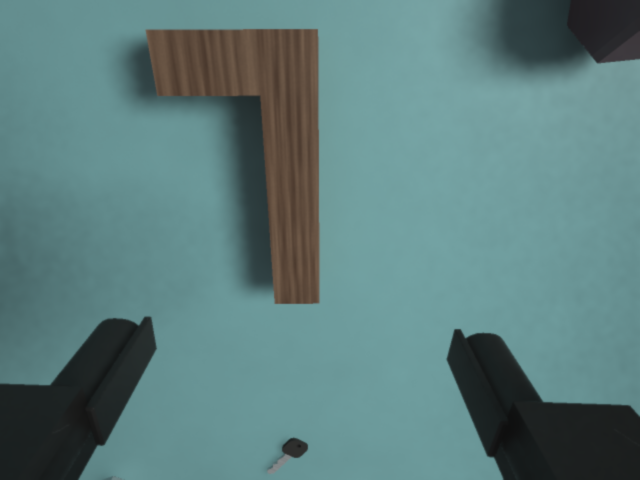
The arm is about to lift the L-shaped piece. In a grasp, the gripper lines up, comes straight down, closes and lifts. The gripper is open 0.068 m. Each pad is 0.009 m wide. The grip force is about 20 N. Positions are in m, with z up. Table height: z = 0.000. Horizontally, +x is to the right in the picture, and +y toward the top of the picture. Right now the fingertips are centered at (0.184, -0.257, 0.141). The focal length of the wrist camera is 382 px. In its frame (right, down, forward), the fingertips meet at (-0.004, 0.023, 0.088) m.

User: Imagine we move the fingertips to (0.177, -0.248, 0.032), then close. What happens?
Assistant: The fingers miss it, and close on air.
